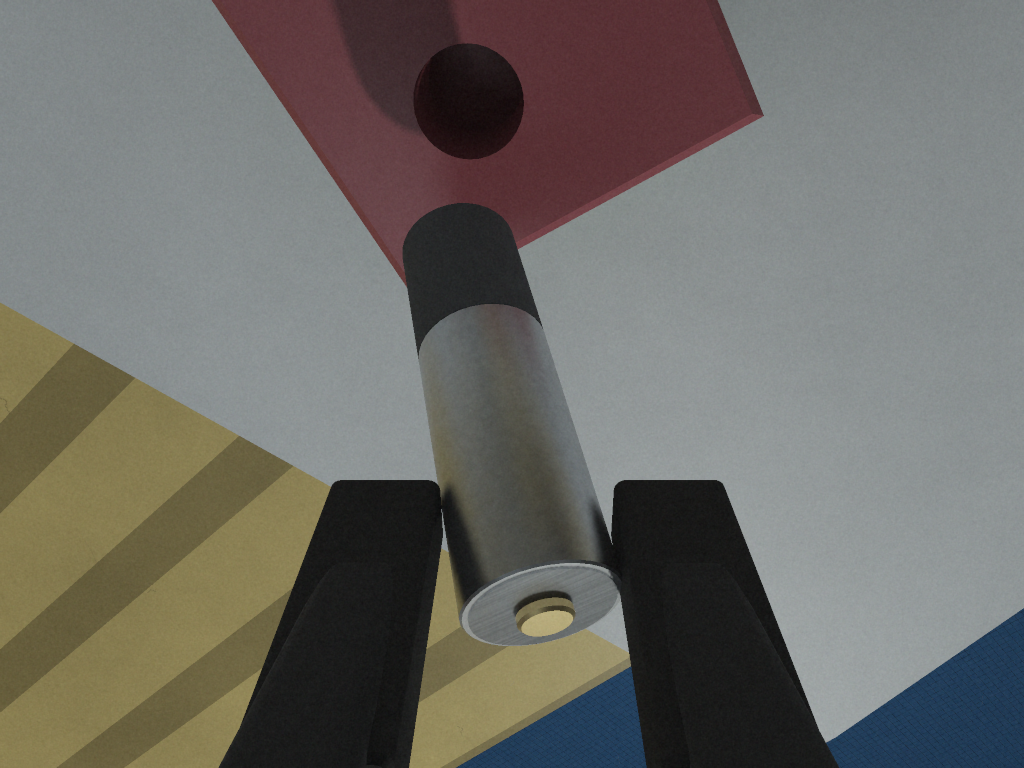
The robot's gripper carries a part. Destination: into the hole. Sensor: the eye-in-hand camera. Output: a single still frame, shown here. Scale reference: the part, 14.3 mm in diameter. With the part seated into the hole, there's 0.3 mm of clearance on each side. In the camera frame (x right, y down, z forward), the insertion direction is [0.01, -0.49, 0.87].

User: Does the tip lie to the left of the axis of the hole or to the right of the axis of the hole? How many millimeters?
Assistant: 1 mm left
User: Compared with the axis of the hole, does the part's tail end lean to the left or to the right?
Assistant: Right
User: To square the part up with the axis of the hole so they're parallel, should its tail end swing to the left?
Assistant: Yes
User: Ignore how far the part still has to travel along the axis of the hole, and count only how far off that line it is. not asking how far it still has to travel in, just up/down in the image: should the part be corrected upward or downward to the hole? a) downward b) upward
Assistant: b
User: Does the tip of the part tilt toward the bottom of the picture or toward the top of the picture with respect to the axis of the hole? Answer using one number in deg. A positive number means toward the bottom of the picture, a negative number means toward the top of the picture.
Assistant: -18
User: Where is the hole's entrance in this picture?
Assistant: (468, 103)
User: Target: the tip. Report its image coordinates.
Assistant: (458, 249)
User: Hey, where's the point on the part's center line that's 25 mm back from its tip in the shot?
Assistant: (492, 393)
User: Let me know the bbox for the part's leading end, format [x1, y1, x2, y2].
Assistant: [402, 201, 513, 293]
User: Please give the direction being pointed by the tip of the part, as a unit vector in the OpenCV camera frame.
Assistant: [-0.19, -0.72, 0.67]
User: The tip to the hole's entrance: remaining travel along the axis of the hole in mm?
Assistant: Hard to tell from nearly end-on: roughly 8 to 20 mm. A look from the side would settle it.
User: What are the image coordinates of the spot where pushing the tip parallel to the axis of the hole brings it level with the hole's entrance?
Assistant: (466, 213)
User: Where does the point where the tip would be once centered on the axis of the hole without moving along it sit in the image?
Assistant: (460, 126)
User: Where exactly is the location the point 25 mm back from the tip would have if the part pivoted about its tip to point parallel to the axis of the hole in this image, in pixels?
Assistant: (439, 334)
